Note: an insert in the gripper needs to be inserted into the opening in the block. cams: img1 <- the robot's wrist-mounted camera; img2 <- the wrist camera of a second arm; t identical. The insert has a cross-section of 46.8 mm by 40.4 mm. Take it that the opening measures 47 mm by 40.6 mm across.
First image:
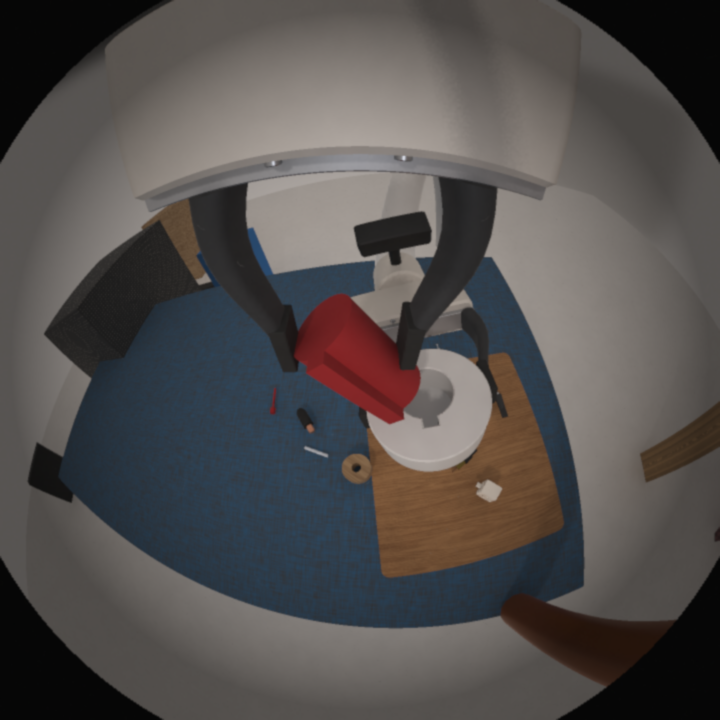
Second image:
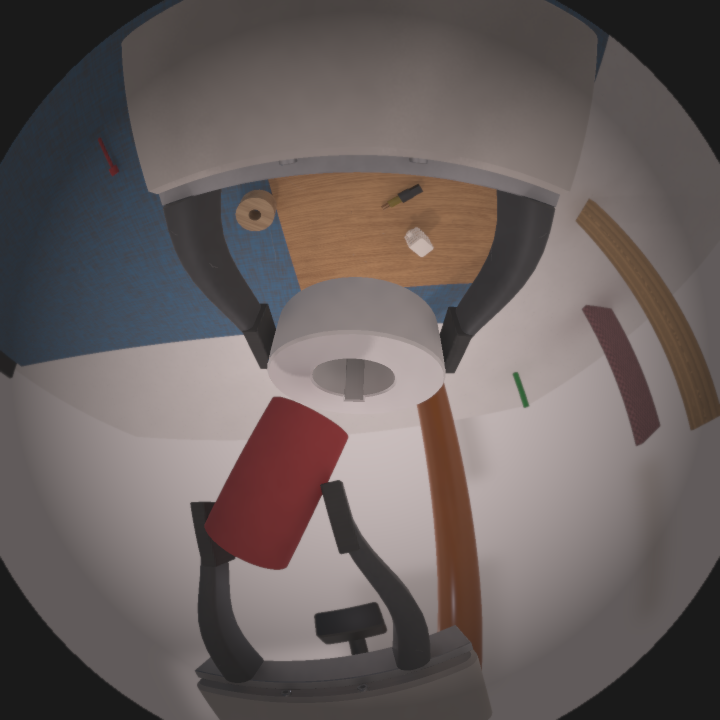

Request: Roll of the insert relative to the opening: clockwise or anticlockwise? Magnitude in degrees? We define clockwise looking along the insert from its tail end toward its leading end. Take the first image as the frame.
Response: 0°

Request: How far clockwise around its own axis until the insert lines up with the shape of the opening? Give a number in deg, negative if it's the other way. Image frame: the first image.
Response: 0

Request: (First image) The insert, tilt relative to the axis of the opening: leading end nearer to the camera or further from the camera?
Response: Nearer

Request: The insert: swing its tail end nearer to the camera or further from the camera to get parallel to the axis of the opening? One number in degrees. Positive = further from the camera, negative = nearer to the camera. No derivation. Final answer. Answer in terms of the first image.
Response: -3

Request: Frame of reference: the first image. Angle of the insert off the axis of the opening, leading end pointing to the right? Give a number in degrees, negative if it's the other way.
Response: 21
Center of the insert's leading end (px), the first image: (393,385)
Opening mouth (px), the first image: (425,391)
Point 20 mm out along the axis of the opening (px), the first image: (422,376)
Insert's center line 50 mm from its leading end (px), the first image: (342,343)
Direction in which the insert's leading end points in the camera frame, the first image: [0.62, 0.50, 0.61]
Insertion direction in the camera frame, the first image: [0.29, 0.59, 0.75]
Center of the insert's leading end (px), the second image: (309,419)
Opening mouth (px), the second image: (353,381)
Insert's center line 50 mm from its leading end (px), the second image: (261,514)
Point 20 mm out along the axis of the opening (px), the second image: (351,420)
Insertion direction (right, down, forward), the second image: [0.03, -0.86, 0.51]
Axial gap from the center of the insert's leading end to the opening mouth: 20.2 mm
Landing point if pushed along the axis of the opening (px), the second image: (313,381)
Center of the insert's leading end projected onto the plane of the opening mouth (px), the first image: (398,399)

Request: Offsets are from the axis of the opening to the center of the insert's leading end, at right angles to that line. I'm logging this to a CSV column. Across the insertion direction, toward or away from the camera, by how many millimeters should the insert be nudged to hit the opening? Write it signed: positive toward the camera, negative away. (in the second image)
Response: 4.6
